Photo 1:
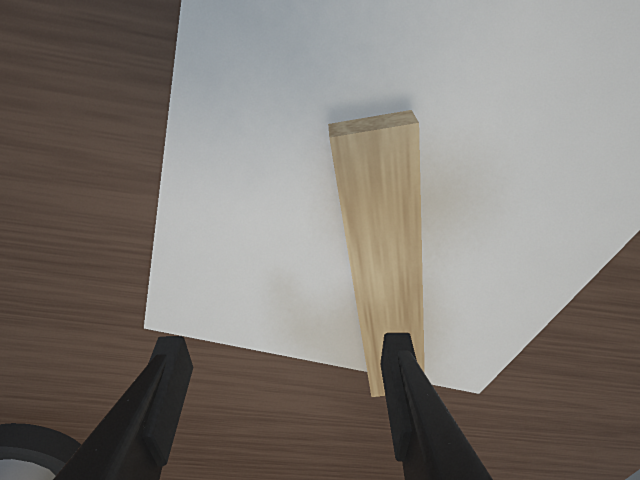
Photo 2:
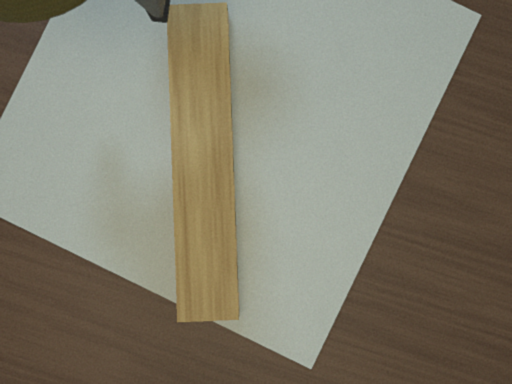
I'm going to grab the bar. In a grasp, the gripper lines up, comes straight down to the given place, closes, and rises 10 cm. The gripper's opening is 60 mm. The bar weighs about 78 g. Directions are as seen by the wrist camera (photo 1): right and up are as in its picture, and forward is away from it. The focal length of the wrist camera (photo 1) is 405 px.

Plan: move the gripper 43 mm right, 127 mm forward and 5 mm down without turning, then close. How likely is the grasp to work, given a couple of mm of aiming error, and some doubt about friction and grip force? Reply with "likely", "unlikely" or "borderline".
borderline

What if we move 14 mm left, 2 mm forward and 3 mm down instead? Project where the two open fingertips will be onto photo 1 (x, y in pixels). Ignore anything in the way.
[147, 360] and [337, 356]

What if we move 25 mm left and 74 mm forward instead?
[187, 310] and [309, 308]

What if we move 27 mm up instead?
[189, 264] and [381, 261]

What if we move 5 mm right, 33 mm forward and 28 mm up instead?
[228, 257] and [380, 255]

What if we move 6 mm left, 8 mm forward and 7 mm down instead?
[178, 365] and [359, 362]

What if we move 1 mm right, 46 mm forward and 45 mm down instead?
[225, 428] and [366, 426]

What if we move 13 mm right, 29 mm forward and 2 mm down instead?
[246, 335] and [403, 332]

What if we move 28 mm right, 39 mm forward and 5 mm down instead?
[289, 338] and [436, 335]
